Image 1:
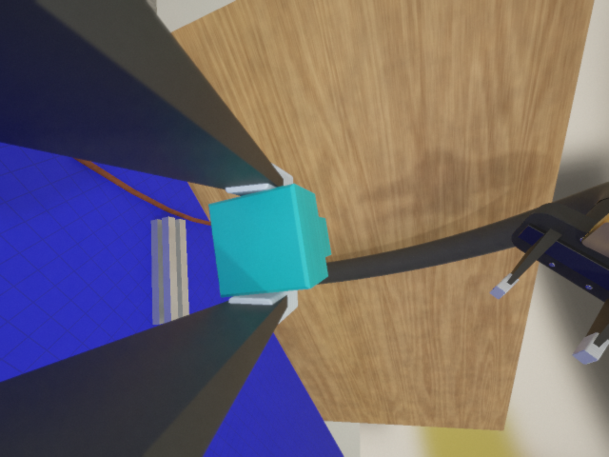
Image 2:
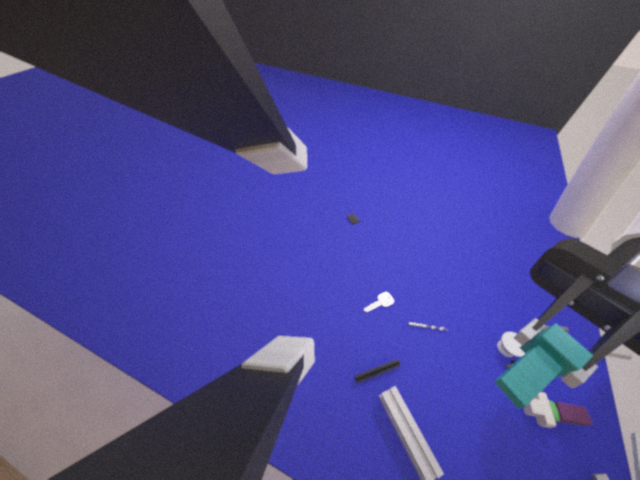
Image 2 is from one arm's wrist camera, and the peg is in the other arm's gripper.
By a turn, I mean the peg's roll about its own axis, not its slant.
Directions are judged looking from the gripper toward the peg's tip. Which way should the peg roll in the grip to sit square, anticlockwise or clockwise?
clockwise

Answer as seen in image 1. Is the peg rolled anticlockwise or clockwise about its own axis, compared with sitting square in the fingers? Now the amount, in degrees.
anticlockwise, 7°

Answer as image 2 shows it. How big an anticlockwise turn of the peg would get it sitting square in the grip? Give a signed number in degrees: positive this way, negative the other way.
7
